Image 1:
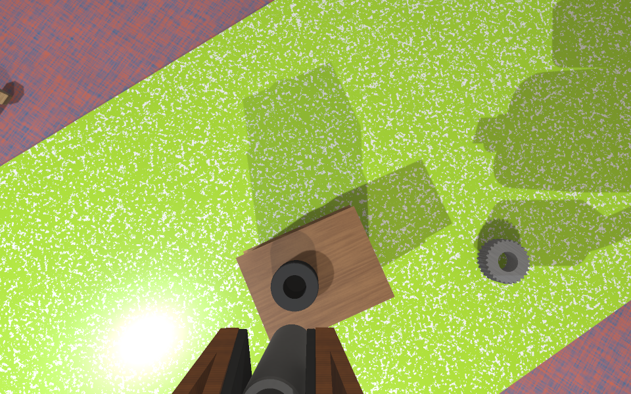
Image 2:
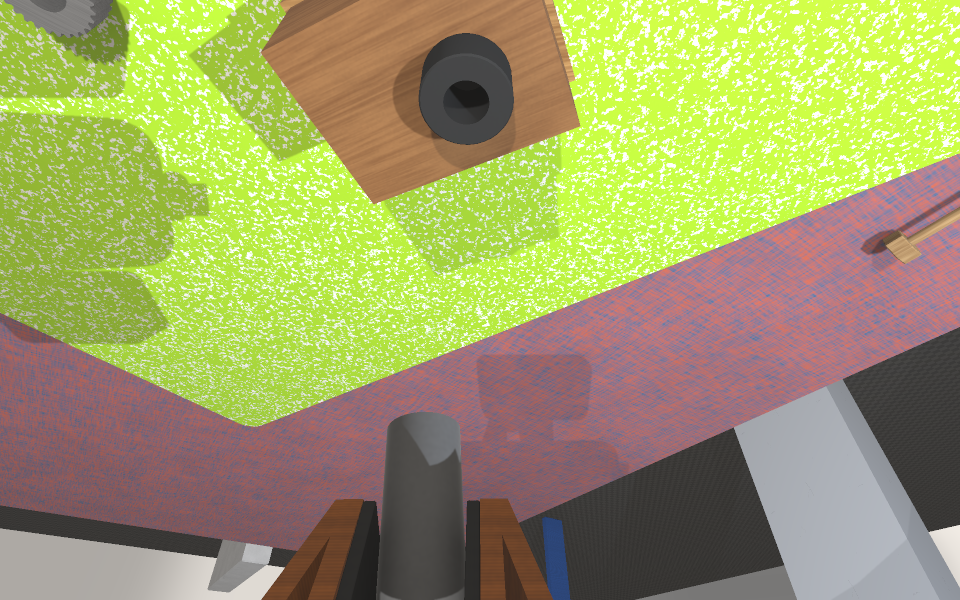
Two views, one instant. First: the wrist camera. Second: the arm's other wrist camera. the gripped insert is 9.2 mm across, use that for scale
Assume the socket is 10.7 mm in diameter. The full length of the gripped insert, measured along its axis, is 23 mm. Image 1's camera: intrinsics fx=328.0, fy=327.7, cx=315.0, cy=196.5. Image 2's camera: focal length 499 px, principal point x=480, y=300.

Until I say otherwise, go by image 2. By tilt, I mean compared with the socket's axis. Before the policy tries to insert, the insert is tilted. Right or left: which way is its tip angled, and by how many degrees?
Left, 3 degrees

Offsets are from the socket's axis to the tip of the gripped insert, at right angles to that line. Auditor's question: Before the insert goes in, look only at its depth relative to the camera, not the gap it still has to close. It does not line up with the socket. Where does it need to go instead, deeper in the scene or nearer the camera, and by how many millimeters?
Nearer the camera, 2.3 mm

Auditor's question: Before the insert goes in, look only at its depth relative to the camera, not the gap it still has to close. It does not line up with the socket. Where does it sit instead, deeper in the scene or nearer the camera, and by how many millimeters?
Deeper in the scene, 2.3 mm

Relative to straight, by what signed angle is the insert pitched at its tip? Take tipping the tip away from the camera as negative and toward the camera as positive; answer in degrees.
-2°

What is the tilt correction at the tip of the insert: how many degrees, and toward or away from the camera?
2° toward the camera

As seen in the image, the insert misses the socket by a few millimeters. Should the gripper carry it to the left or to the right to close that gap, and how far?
To the right, 4.2 mm

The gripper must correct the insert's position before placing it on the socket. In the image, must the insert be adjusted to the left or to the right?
To the right
